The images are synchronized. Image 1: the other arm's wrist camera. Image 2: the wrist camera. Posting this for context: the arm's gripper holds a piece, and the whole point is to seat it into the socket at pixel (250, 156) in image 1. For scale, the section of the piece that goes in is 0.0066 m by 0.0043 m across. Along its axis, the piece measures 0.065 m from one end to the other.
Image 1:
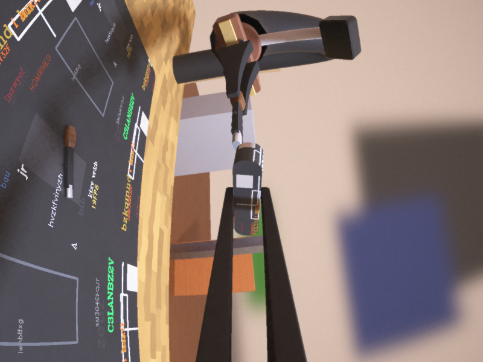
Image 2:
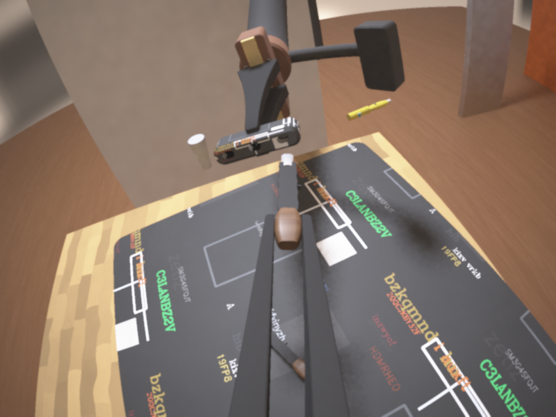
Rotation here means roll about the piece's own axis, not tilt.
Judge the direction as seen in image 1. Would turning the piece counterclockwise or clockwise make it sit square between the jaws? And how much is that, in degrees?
0°
